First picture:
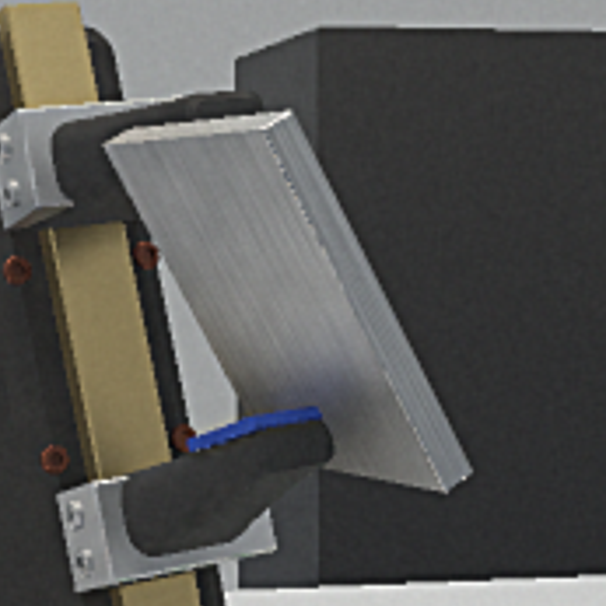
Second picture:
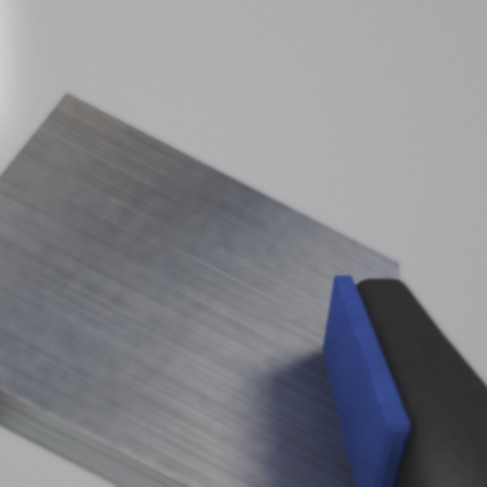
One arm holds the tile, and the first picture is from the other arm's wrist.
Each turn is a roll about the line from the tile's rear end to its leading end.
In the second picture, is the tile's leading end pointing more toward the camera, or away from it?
Away
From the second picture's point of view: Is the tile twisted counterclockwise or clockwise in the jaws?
Clockwise
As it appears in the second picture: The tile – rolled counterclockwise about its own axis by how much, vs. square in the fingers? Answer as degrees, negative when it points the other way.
-23
